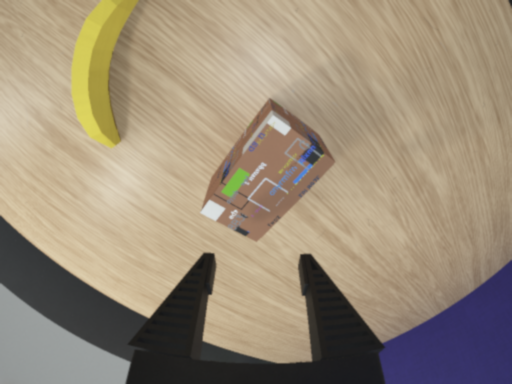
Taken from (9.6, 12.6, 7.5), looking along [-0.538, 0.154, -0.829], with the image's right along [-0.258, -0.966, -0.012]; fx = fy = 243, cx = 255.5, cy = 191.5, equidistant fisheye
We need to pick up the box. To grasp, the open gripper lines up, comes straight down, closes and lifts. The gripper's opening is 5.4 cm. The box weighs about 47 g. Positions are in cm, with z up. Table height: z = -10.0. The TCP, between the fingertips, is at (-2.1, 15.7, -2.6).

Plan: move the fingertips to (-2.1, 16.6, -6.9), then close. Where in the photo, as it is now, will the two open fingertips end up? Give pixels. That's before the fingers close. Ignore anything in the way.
(212, 218) and (281, 219)

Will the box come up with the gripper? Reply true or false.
false

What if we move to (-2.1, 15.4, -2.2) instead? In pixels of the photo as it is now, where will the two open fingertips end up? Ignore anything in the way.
(220, 262) and (305, 263)

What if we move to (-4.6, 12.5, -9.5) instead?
(270, 212) and (328, 212)
